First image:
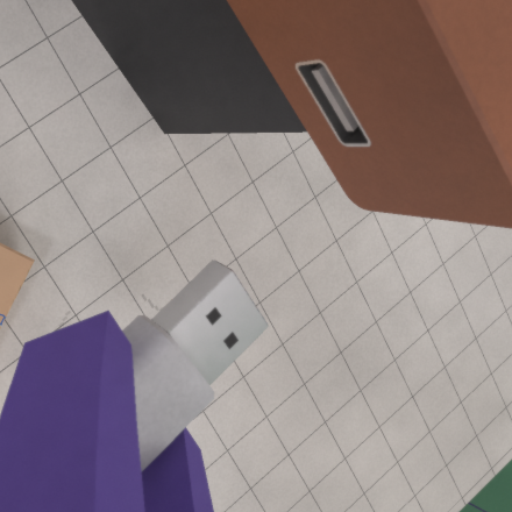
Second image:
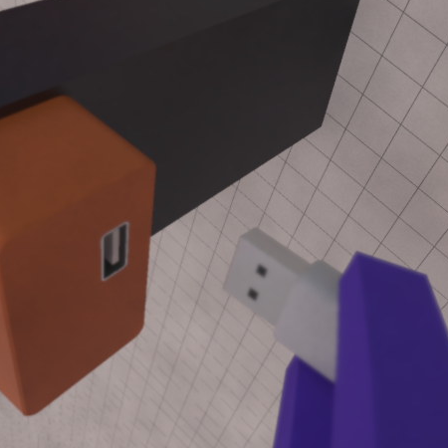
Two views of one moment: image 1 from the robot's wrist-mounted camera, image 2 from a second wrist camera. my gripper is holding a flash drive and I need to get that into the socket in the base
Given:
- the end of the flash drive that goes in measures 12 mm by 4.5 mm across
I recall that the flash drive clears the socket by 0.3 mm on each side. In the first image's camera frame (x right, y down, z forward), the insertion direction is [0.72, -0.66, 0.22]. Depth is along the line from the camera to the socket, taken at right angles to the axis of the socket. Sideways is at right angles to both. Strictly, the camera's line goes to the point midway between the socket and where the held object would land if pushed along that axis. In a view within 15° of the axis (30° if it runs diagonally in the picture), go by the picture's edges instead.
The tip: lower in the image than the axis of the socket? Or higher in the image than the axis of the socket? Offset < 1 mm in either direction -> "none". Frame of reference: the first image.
Lower
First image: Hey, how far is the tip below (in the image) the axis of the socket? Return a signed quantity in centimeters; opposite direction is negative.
0.9
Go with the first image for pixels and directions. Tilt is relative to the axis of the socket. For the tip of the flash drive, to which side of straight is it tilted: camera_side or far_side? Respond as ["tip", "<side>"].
["tip", "camera_side"]
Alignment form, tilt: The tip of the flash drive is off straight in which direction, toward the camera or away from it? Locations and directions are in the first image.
The tip is off straight by 3° toward the camera.
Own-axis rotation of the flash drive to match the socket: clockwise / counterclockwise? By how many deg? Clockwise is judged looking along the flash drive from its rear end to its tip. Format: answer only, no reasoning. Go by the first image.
Counterclockwise, 12°
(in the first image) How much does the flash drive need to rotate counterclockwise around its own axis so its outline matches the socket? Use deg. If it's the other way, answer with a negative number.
12
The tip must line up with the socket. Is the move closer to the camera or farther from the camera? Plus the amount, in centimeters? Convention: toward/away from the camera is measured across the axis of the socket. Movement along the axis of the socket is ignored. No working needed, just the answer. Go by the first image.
Closer, 1.2 cm
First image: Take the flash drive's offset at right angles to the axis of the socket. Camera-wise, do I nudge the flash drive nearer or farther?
nearer
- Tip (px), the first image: (242, 292)
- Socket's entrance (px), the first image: (333, 104)
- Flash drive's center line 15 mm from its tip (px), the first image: (163, 370)
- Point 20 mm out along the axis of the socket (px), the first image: (225, 206)
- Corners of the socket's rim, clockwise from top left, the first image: (296, 65), (322, 62), (369, 143), (343, 143)
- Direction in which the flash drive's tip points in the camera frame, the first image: [0.72, -0.67, 0.16]
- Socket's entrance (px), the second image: (114, 251)
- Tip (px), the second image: (238, 258)
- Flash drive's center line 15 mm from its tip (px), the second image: (310, 308)
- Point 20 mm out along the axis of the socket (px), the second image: (192, 317)
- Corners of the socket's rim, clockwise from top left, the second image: (103, 236), (126, 222), (125, 265), (103, 279)
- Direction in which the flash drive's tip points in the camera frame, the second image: [-0.82, -0.52, 0.25]
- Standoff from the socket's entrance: 2.3 cm
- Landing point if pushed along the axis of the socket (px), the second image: (144, 183)
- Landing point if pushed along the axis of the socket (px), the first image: (350, 185)
